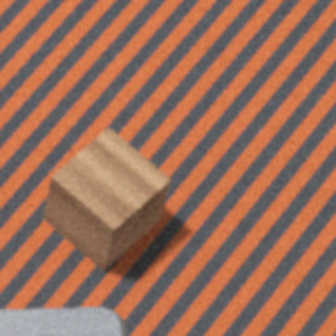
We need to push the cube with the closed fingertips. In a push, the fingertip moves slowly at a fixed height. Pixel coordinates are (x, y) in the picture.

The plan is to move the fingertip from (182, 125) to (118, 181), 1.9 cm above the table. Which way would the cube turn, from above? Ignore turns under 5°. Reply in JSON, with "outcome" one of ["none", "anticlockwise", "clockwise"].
{"outcome": "none"}
